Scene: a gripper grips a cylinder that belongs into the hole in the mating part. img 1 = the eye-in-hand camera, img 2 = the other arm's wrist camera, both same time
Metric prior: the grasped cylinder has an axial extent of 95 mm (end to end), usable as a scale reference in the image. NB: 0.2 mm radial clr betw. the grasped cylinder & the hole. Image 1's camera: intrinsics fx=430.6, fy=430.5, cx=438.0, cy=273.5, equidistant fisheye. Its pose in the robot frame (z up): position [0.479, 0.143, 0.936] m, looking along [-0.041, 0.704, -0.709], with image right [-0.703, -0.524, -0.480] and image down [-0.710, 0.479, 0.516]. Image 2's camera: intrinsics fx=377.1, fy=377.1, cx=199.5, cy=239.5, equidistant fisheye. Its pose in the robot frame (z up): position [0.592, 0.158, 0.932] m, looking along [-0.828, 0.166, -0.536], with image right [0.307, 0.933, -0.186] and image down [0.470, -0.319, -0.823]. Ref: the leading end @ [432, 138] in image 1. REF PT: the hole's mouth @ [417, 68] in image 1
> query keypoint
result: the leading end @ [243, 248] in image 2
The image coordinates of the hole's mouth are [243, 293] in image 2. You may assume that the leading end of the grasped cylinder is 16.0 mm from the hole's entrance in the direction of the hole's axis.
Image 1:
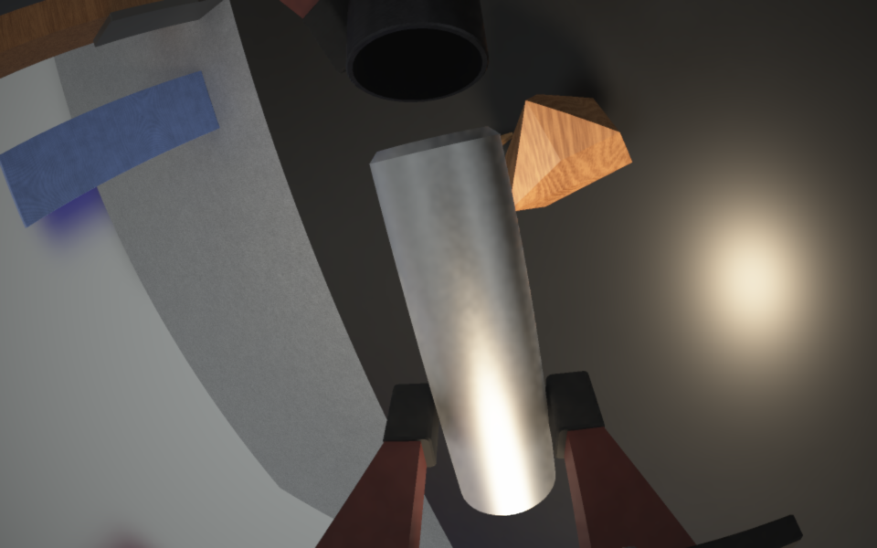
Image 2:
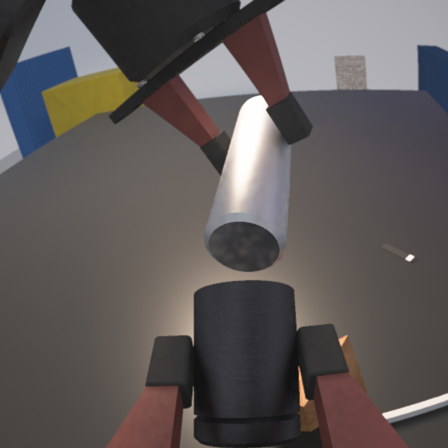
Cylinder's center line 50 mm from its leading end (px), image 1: [480, 352]
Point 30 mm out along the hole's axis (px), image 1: [425, 199]
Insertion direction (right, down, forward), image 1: [-0.07, -0.99, 0.12]
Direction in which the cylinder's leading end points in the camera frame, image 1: [-0.23, -0.93, -0.29]
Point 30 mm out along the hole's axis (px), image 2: [239, 205]
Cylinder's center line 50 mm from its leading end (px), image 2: [258, 164]
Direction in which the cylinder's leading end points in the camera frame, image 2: [-0.21, 0.70, -0.69]
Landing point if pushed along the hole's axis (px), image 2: [245, 295]
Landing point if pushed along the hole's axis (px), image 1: [427, 74]
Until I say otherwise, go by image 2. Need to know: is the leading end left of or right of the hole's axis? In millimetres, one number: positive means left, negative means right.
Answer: -0.5
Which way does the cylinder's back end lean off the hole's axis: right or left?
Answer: Right
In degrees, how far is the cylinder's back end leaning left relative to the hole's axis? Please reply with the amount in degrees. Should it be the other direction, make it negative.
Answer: -9
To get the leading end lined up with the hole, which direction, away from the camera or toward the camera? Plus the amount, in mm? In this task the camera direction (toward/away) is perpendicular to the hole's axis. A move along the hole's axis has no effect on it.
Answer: Toward, 3.5 mm
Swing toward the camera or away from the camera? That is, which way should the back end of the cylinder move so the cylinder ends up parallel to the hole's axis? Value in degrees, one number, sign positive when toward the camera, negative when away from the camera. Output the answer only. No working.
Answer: 24
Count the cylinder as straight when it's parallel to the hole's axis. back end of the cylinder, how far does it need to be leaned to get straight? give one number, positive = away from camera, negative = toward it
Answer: -24°
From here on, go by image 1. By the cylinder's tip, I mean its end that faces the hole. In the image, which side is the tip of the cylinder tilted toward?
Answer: Left
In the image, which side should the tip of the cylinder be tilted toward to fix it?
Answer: Right
